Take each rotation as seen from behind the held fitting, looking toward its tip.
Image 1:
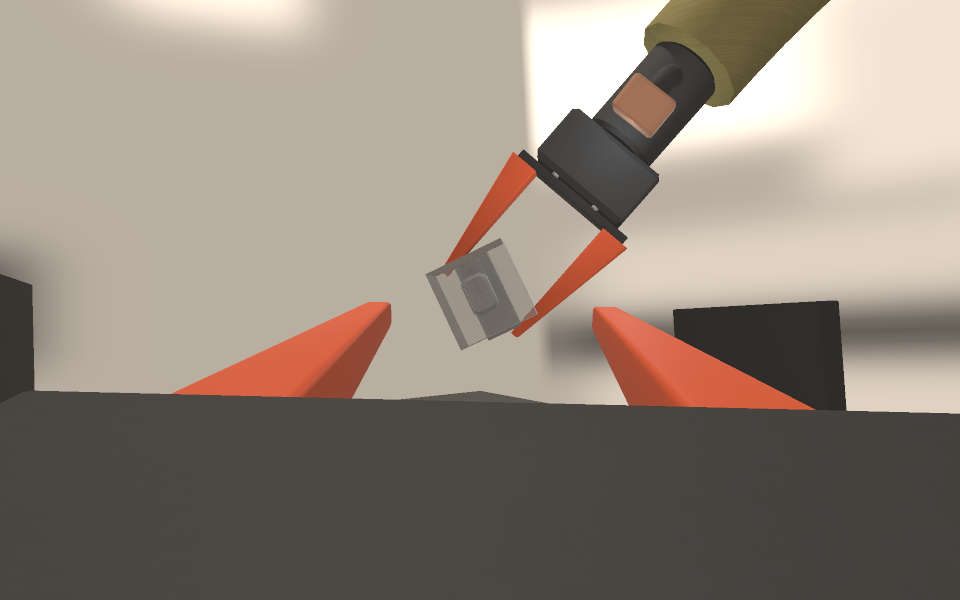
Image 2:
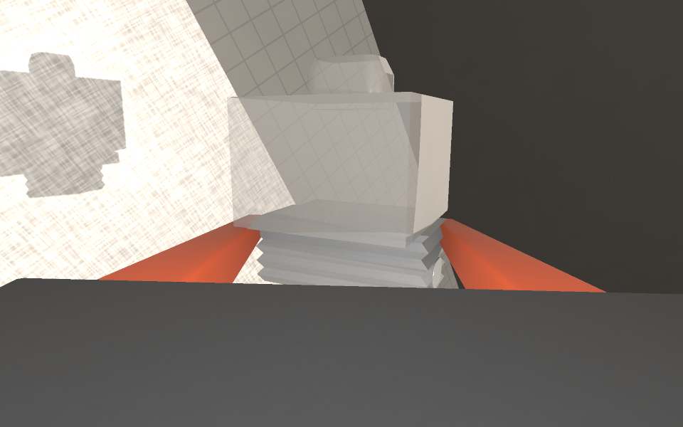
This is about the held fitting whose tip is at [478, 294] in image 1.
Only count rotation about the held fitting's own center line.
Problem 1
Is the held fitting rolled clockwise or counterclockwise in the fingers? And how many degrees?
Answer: counterclockwise, 23°
